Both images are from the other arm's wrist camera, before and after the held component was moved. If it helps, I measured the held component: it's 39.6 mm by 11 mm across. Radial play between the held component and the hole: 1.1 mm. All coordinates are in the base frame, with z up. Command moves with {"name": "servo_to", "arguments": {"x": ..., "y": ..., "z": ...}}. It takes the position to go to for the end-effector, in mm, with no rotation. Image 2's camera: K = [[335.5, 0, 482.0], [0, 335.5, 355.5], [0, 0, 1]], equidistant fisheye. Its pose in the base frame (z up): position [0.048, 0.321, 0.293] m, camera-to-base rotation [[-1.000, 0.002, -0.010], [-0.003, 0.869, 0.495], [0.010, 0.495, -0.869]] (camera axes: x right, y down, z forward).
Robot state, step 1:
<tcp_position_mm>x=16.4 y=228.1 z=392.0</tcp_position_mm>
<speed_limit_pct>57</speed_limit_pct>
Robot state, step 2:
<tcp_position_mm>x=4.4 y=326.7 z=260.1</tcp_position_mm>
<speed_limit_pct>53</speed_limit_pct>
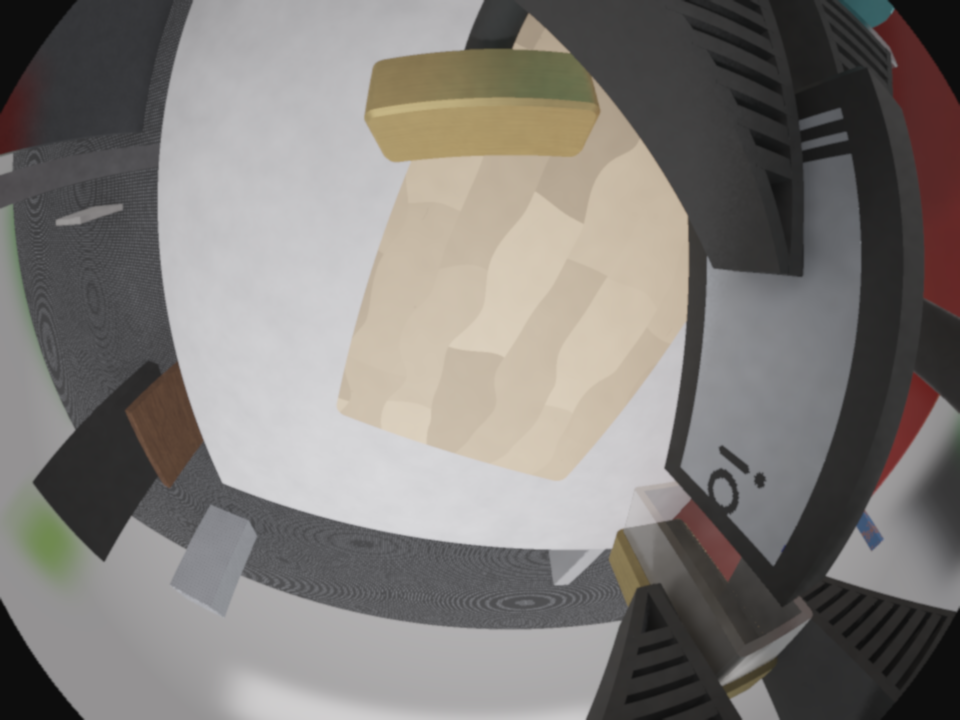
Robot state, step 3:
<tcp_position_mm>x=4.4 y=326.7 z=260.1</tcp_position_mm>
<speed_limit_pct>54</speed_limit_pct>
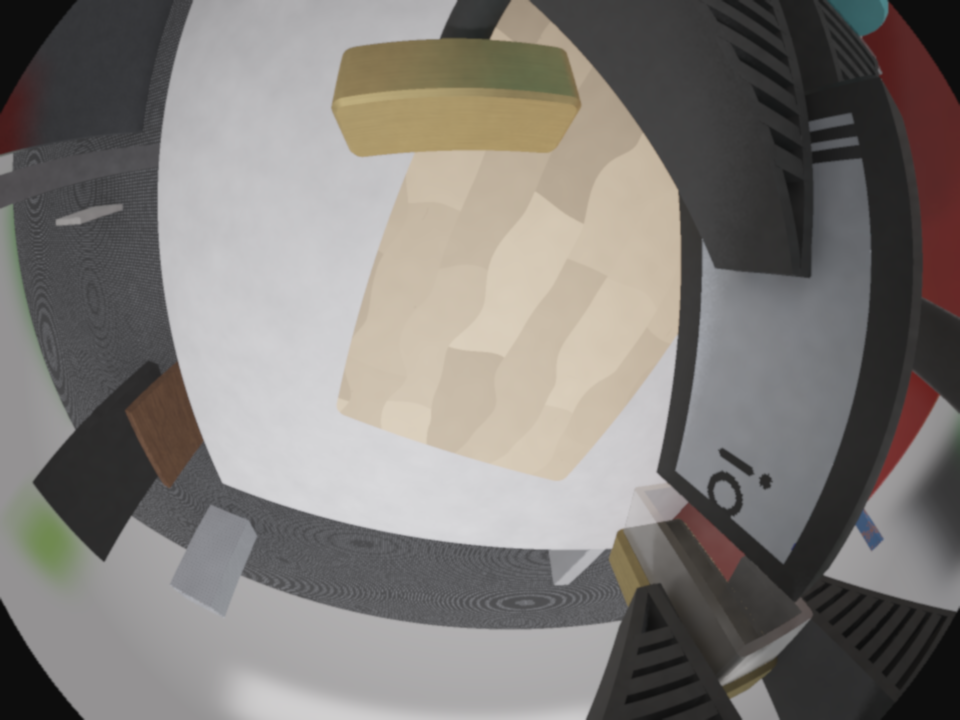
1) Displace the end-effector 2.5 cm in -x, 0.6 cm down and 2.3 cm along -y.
{"name": "servo_to", "arguments": {"x": -20.6, "y": 303.7, "z": 254.1}}

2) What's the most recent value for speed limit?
54%
